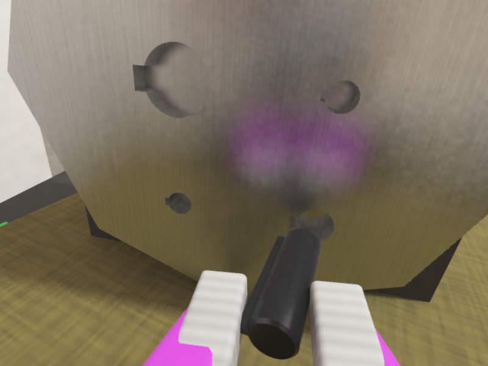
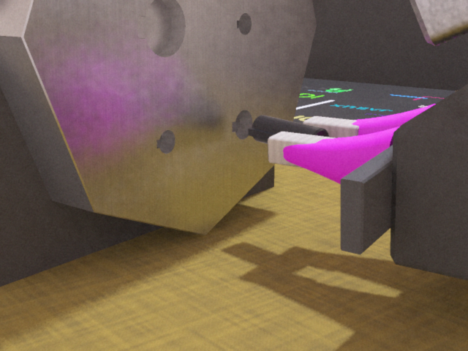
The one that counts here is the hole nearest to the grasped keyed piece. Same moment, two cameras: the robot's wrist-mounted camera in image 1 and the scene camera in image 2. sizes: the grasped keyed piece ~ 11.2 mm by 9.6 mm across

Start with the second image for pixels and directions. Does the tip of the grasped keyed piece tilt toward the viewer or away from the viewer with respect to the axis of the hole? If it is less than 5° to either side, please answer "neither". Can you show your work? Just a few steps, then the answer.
Tip at [260, 128]
10 mm back along its center line: [280, 133]
If it were straight, that would be at [283, 131]
The difference has a component of 2.7 px toward the viewer
At about 1.55 px/mm, that's 2.7 / 1.55 = 1.7 mm
Its rear end leans asin(1.7 / 10) = 10° that way, so its tip points away from the viewer
Answer: Away
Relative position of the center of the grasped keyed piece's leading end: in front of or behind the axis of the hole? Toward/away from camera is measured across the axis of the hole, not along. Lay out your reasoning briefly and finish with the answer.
The second image: tip at [260, 128], hole at [243, 124]
The first image: tip at [302, 243], hole at [314, 226]
Let g be the gap along the axis, d the offset away from the second image's camera, and s the offset downward in the second image
s ≈ 0.3 mm
In the second image it looks 5.9 mm out along the axis: 0.81 g + 0.58 d = 5.9
In the first image it looks -3.3 mm across the axis (right is positive): 0.9 d - 0.44 s = -3.3
Solving: g = 9.8 mm, d = -3.5 mm
Answer: In front
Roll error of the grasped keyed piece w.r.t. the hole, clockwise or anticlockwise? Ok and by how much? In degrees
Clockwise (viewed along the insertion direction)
Anticlockwise, 5°
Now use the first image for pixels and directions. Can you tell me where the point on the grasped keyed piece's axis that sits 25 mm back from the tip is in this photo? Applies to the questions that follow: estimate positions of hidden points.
[276, 323]
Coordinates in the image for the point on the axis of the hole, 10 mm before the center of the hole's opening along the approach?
[316, 247]
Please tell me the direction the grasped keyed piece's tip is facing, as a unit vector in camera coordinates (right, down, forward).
[0.38, -0.40, 0.83]
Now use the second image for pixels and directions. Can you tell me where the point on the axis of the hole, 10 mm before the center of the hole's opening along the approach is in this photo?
[266, 128]
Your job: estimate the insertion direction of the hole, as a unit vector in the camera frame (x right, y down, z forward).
[-0.80, -0.16, 0.58]
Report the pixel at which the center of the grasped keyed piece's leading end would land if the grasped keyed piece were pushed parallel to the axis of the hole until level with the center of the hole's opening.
[238, 124]
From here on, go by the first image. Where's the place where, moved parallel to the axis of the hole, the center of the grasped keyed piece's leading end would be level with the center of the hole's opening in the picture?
[302, 222]
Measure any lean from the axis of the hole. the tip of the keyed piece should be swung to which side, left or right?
left
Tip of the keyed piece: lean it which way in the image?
Left
